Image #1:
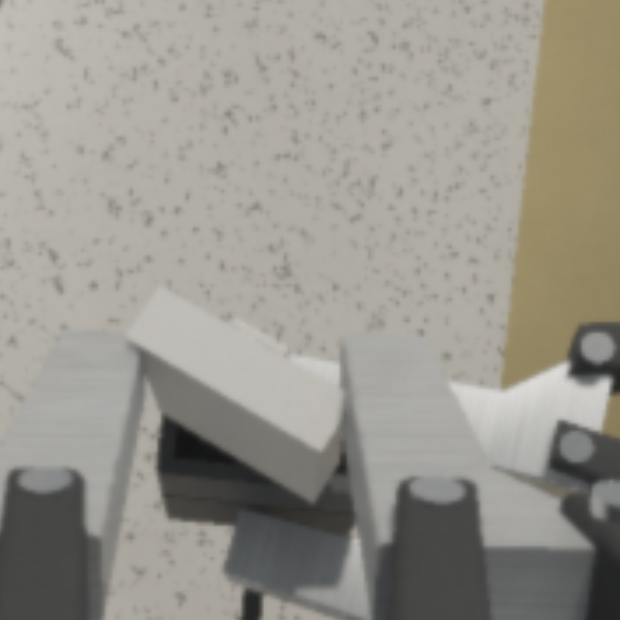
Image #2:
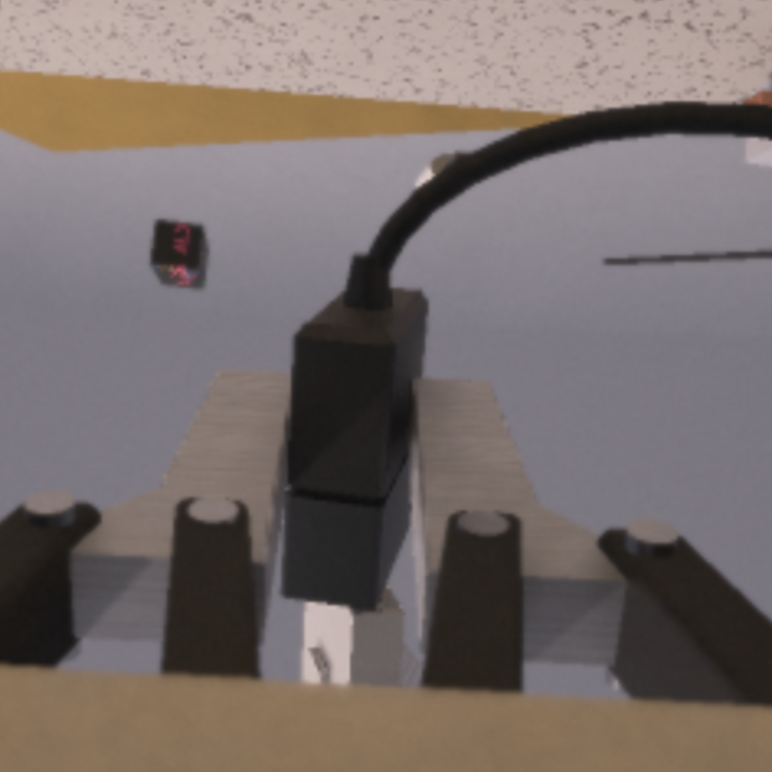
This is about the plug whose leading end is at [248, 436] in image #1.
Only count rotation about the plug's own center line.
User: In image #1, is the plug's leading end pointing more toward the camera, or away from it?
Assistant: Away
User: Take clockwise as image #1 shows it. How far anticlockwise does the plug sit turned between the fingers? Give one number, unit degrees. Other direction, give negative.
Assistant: -31
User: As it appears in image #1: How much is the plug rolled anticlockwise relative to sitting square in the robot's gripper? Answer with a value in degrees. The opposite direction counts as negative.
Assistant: -31
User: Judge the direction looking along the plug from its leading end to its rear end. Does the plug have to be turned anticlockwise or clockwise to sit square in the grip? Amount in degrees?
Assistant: Clockwise, 31°
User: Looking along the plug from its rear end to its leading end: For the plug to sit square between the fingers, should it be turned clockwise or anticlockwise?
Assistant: Anticlockwise
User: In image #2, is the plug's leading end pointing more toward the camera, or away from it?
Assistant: Toward
